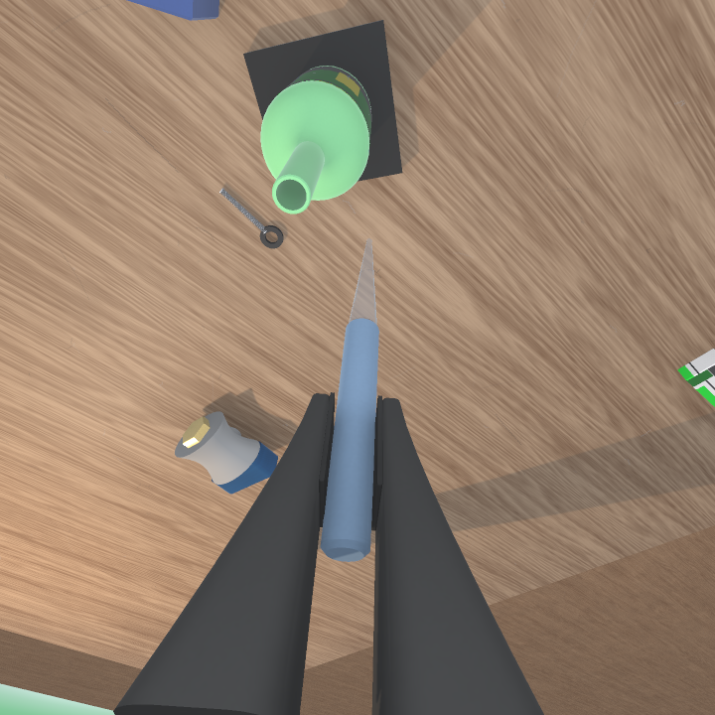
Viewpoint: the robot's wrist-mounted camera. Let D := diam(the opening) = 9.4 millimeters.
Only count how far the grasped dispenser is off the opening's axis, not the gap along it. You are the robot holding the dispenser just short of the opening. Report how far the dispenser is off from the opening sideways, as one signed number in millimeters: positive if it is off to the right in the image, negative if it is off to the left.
+27 mm
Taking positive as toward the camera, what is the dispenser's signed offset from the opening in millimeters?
-6 mm
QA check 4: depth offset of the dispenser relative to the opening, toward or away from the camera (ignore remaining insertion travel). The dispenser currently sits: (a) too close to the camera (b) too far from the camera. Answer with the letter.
b
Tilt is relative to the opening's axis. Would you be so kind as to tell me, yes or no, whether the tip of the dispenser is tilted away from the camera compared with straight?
No
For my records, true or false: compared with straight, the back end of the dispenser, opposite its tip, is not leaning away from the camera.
False
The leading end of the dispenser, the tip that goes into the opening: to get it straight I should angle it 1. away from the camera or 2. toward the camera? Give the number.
1
